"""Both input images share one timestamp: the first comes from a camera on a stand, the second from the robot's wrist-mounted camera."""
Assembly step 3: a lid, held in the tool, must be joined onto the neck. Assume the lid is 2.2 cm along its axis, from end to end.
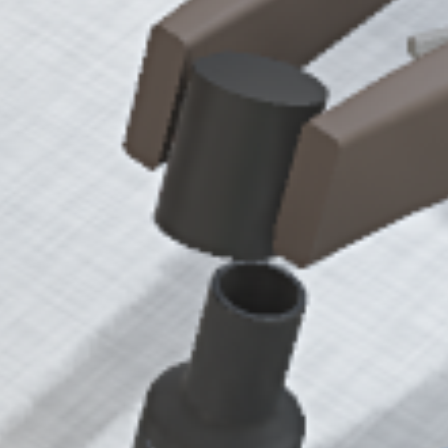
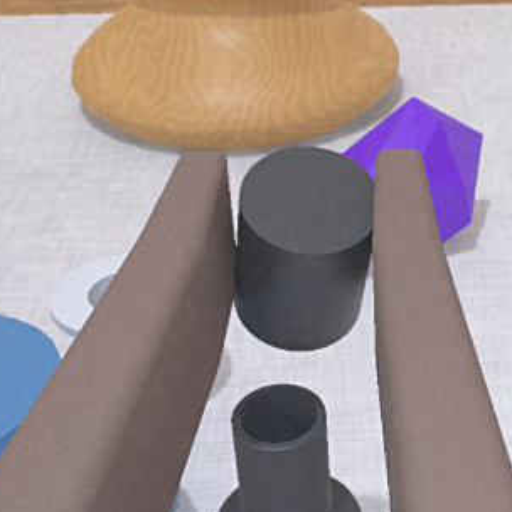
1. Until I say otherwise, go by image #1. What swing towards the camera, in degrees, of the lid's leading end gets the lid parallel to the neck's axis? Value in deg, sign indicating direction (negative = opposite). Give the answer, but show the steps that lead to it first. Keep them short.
If it were straight, the lid would be seen about 52° from end-on
It's seen about 70° from end-on
Its tail end leans 70 - 52 = 18° away from the camera, so its leading end points towards the camera
Answer: -18
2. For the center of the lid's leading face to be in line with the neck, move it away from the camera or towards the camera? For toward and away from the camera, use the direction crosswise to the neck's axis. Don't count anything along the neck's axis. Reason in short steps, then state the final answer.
Image #1: leading end at [219, 233], neck at [259, 289]
Image #2: leading end at [297, 298], neck at [278, 414]
Let g be the gap along the axis, d the offset away from image #1's camera, and s the offset to the right in image #1
s ≈ -7.1 mm
In image #1 it looks 5.8 mm out along the axis: 0.78 g + 0.62 d = 5.8
In image #2 it looks 15.7 mm out along the axis: 0.73 g - 0.64 d - 0.24 s = 15.7
Solving: g = 13.0 mm, d = -7.0 mm
Answer: away
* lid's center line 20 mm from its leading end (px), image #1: [257, 92]
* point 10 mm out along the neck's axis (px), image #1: [274, 232]
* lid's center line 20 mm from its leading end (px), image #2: [309, 208]
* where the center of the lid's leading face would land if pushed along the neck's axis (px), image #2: [302, 368]
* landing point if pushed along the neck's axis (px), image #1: [199, 308]
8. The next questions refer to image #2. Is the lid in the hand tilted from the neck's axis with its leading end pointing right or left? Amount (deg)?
left, 6°
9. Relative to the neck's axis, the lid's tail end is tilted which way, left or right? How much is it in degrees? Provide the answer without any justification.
right, 6°
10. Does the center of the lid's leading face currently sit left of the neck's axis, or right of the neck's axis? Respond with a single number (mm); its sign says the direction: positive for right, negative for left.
4.0
